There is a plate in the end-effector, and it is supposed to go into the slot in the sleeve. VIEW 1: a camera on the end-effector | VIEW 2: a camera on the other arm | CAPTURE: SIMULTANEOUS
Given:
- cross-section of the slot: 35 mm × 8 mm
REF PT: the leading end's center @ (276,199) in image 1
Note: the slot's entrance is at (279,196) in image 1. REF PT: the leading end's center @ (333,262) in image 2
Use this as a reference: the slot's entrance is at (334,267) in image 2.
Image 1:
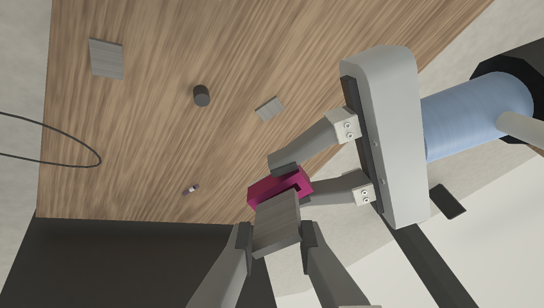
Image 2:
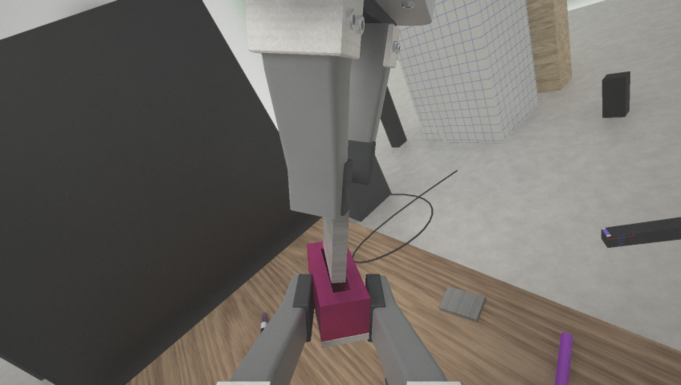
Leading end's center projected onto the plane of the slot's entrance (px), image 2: (333,263)
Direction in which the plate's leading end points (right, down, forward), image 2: [-0.04, 0.94, 0.34]
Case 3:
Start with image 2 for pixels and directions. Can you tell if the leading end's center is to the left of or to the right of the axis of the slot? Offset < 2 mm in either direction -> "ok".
ok
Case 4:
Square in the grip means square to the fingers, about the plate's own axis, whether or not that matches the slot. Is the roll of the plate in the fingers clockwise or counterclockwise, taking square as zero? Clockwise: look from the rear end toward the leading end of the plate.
Counterclockwise
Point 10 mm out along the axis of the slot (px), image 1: (280,205)
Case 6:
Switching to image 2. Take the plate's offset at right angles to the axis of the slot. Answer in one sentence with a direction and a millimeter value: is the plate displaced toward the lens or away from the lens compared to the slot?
It is displaced 3 mm away from the lens.
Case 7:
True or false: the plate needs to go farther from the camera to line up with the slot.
False
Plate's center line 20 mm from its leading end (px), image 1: (276,216)
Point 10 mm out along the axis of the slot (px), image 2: (333,250)
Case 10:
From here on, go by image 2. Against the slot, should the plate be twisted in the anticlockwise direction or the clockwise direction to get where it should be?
anticlockwise
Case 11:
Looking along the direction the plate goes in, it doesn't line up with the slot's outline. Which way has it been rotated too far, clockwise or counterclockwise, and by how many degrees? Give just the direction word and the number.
clockwise 3
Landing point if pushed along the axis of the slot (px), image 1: (276,198)
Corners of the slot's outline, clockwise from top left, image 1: (258,203), (296,182), (301,189), (264,210)
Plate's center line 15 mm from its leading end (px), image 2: (334,235)
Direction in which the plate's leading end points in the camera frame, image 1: [0.03, -0.44, 0.90]
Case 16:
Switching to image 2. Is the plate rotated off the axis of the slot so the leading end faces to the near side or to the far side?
Near side
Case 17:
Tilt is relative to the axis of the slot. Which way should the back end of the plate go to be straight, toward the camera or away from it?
Toward the camera, by 3°.
